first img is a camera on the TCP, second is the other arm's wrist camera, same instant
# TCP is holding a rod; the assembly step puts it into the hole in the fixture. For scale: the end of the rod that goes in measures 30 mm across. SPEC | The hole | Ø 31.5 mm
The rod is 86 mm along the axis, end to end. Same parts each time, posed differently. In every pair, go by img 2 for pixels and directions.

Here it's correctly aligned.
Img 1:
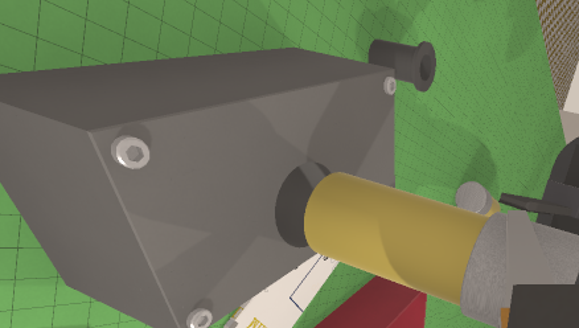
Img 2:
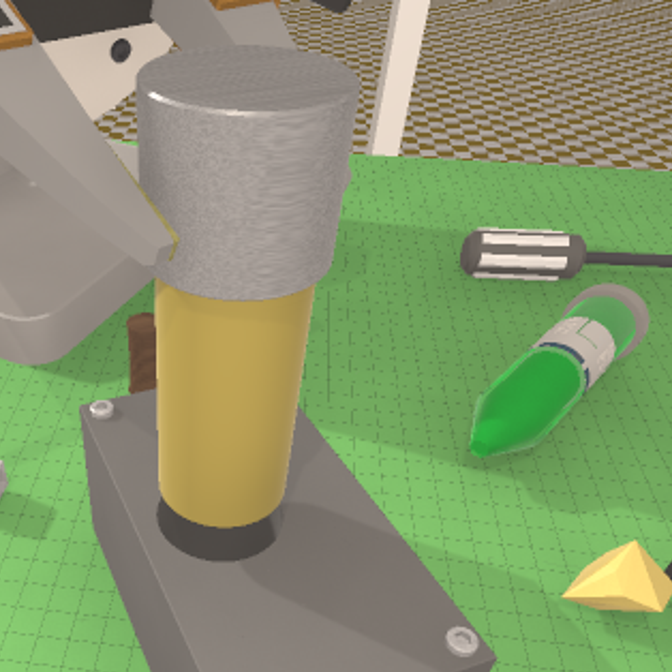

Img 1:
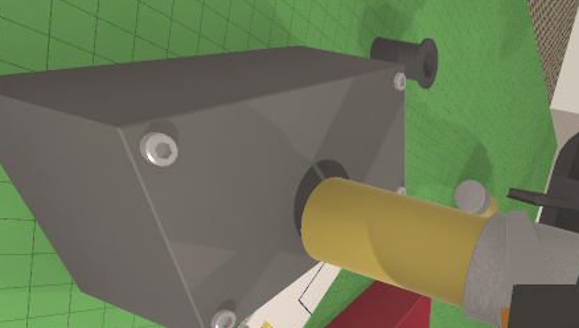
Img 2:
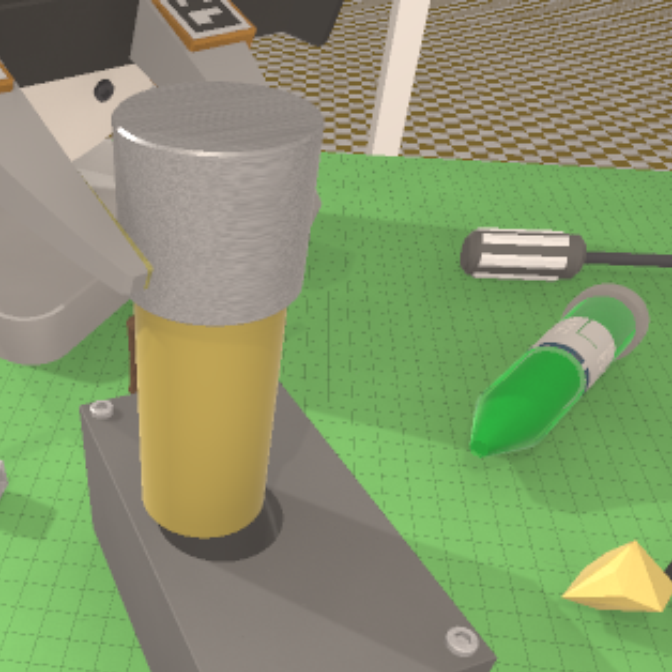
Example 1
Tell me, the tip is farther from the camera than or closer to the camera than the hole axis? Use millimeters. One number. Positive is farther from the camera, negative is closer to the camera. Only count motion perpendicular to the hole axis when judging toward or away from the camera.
2.2
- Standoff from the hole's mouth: 4.8 mm

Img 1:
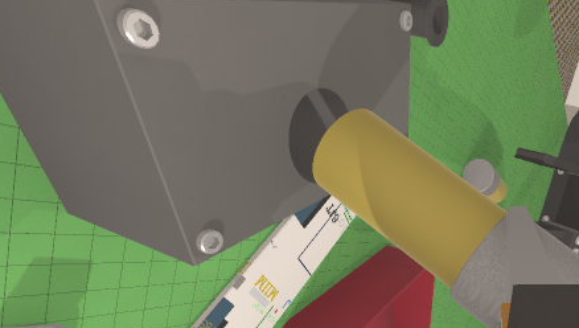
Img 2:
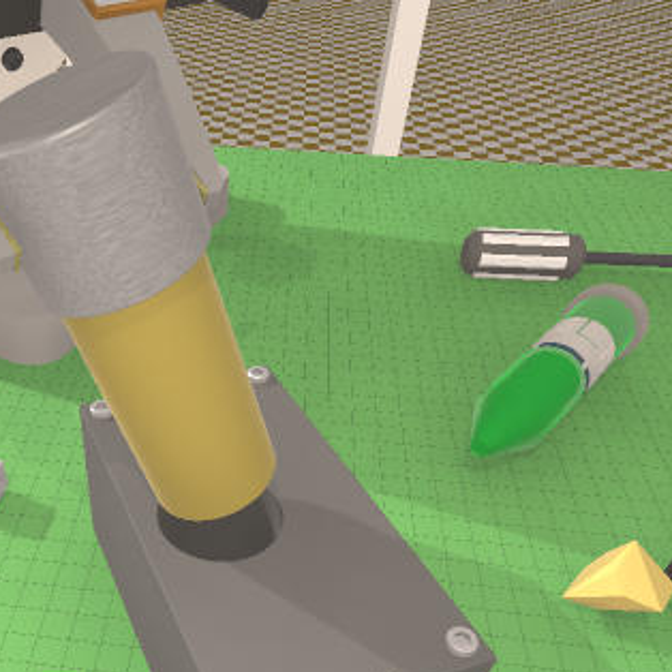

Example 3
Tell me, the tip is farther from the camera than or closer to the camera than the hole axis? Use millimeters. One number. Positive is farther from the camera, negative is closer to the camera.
1.9
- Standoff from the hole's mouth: 12.0 mm

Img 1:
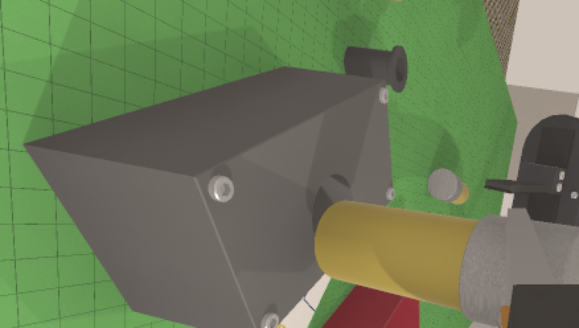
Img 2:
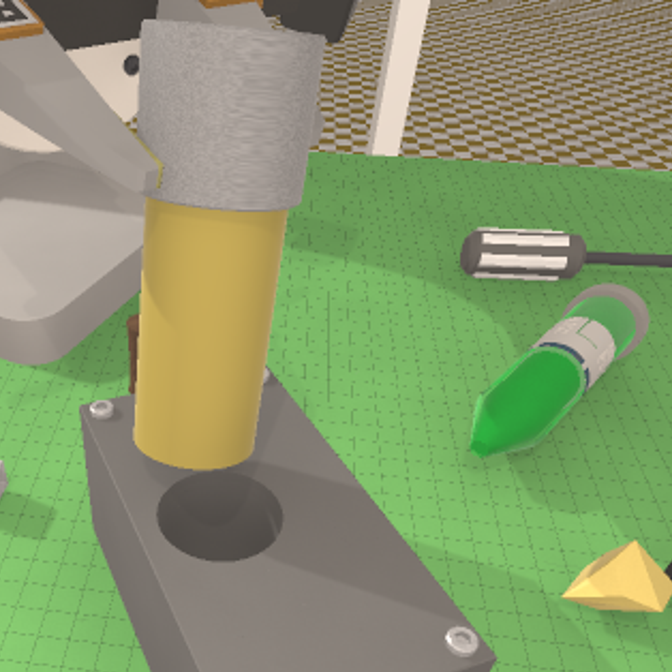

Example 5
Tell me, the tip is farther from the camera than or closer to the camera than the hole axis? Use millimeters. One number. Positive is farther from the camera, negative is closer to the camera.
13.3
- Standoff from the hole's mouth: 12.4 mm
